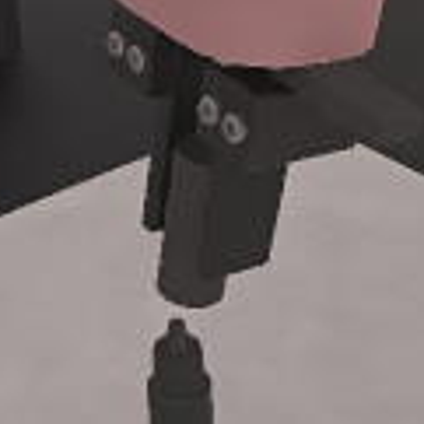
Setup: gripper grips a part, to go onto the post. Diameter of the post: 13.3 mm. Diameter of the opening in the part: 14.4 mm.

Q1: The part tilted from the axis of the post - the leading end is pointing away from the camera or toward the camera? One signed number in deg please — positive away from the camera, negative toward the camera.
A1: 2
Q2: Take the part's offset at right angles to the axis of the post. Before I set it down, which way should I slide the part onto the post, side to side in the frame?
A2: Left
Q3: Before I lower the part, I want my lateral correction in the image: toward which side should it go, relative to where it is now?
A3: The left.
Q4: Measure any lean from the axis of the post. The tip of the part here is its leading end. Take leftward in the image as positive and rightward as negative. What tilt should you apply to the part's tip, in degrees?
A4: -9°
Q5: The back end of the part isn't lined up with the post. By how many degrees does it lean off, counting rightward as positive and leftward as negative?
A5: +9°
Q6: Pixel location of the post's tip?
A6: (176, 322)
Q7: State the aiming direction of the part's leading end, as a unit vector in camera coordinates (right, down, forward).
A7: [-0.13, 0.68, 0.72]
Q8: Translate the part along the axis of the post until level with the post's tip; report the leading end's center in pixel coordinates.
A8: (191, 318)
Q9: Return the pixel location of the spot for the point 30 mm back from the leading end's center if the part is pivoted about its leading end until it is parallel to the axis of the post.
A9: (185, 178)
